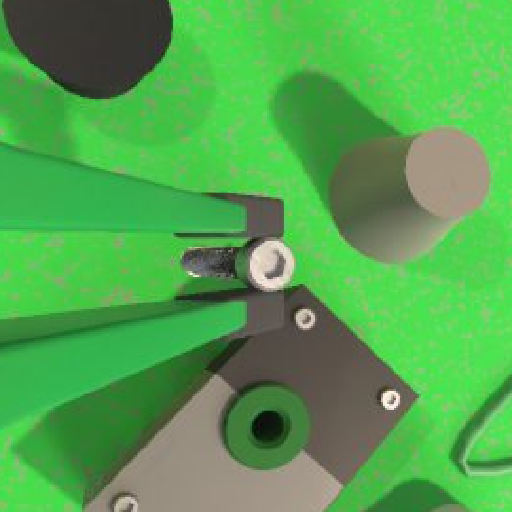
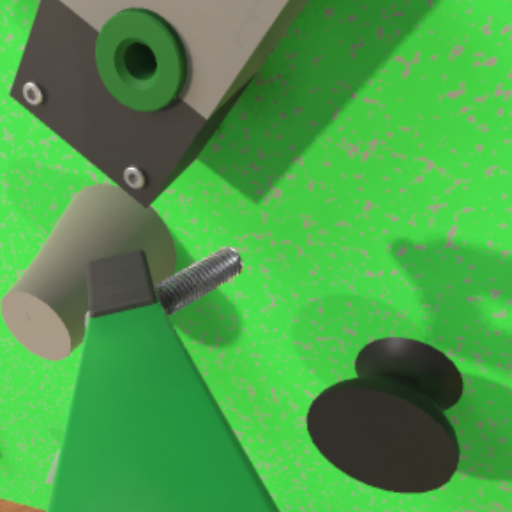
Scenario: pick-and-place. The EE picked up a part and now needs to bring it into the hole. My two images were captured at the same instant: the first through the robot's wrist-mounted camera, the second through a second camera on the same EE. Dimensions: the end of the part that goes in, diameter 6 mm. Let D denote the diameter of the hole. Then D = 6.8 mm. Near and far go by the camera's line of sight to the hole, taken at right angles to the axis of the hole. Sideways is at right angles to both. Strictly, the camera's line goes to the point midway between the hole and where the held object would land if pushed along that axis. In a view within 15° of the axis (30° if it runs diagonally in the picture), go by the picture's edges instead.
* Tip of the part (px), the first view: [194, 260]
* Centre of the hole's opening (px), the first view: [268, 427]
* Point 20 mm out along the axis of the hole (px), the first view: [288, 439]
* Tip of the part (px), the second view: [232, 260]
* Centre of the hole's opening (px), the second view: [136, 64]
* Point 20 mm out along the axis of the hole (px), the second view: [73, 112]
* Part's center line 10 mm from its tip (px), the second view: [192, 283]
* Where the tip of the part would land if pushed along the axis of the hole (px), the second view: [250, 237]
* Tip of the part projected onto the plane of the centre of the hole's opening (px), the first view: [190, 263]

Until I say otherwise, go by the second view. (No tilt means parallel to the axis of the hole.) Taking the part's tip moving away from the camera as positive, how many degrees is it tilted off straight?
-12°

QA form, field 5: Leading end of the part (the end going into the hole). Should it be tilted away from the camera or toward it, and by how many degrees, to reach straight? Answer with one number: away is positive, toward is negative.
12°

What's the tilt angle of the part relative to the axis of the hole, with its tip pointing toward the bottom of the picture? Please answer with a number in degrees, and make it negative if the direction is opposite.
16

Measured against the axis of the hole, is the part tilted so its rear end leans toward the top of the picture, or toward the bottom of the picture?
Up
